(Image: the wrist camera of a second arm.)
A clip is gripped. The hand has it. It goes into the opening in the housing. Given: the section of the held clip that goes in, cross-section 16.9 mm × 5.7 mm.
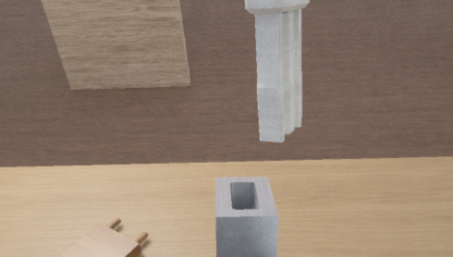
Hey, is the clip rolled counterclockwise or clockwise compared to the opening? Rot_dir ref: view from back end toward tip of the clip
clockwise
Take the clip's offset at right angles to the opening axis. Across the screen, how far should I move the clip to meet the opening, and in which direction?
8.8 mm to the left
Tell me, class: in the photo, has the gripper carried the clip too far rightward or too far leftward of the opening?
It has carried it too far rightward.
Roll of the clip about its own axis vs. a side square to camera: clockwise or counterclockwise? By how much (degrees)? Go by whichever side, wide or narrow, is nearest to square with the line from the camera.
clockwise, 20°
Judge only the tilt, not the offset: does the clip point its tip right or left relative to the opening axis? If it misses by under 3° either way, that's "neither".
right
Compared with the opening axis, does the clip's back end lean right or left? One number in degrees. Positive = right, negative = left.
-4
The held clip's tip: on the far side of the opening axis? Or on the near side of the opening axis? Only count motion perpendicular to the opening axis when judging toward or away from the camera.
far side
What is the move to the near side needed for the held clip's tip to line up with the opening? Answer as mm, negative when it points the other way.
+8.9
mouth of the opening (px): (244, 194)
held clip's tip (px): (281, 132)
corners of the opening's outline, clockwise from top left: (229, 182), (254, 181), (260, 209), (232, 209)
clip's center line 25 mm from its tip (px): (279, 24)
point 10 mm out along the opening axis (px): (244, 155)
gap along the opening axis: 13.3 mm
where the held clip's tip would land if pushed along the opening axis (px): (279, 182)
